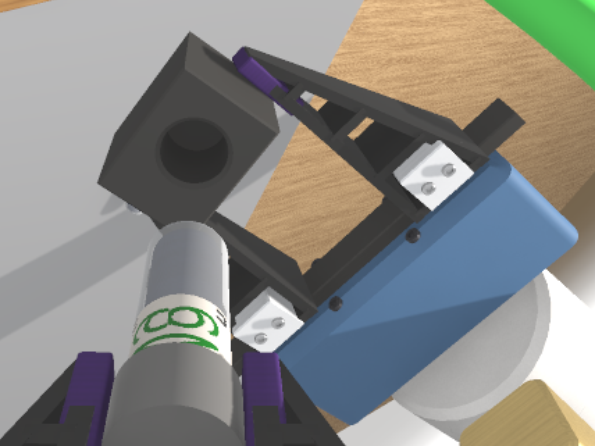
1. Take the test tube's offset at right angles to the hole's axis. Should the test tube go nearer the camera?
Yes
